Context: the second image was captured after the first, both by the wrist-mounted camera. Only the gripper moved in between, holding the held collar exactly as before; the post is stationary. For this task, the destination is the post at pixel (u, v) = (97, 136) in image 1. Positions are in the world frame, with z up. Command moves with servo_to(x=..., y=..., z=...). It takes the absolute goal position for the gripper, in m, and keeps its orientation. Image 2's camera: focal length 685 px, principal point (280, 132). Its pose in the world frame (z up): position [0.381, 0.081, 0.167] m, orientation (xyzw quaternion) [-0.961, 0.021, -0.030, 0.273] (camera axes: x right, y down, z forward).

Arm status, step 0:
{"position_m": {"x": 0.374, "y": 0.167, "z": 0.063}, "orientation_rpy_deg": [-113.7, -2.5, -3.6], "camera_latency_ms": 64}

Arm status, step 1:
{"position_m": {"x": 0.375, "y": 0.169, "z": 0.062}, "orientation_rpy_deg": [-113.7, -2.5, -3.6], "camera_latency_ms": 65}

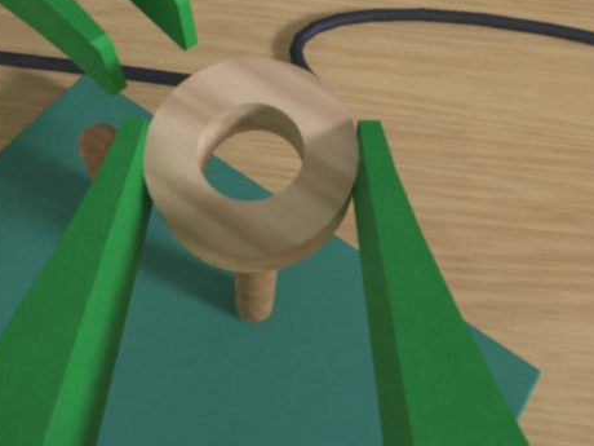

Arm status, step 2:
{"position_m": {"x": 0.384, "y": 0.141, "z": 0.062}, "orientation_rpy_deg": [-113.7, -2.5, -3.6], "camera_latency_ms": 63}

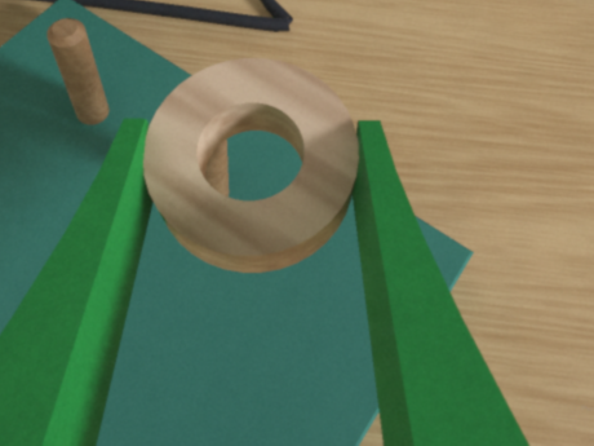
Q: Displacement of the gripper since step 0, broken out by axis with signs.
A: {"x": 0.010, "y": -0.026, "z": -0.001}
